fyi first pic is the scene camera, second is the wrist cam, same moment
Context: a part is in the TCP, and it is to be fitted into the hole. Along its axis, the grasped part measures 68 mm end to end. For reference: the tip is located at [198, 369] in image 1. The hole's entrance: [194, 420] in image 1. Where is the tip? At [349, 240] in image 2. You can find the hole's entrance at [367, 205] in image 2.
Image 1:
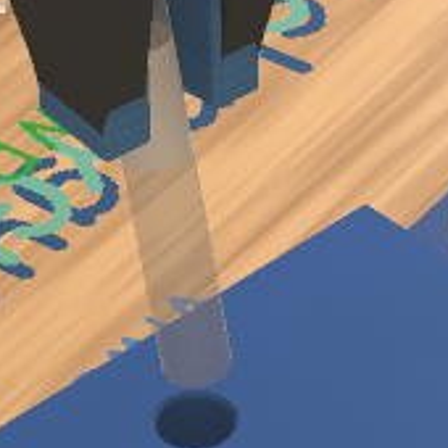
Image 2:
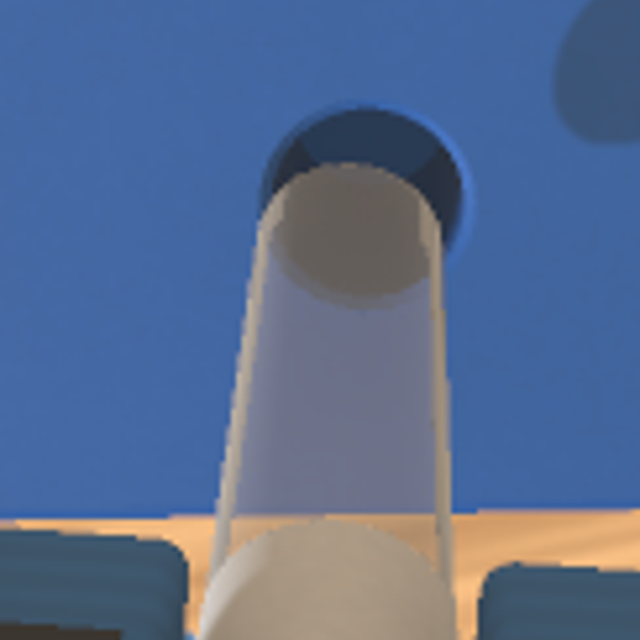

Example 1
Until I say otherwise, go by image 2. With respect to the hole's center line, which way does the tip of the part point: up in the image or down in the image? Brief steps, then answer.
Tip at [349, 240]
30 mm back along its center line: [331, 572]
If it were straight, that would be at [336, 425]
The difference has a component of 152.8 px down in the image
At about 24.7 px/mm, that's 152.8 / 24.7 = 6.2 mm
Its back end leans asin(6.2 / 30) = 12° that way, so its tip points up in the image
Answer: Up

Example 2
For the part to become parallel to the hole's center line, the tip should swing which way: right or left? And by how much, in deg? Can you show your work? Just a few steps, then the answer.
Tip at [349, 240]
30 mm back along its center line: [331, 572]
If it were straight, that would be at [336, 425]
The difference has a component of 4.4 px left
At about 25.99 px/mm, that's 4.4 / 25.99 = 0.2 mm
Its back end leans asin(0.2 / 30) = 0° that way
Answer: 0°
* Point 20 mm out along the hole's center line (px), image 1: [190, 307]
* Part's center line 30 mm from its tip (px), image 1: [161, 176]
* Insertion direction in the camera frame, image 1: [0.05, 0.75, 0.66]
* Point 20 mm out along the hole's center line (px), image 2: [363, 300]
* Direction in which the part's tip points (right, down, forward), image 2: [0.05, -0.39, 0.92]
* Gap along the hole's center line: 8.7 mm
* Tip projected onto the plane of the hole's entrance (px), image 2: [352, 203]
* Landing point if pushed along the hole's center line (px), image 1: [200, 418]
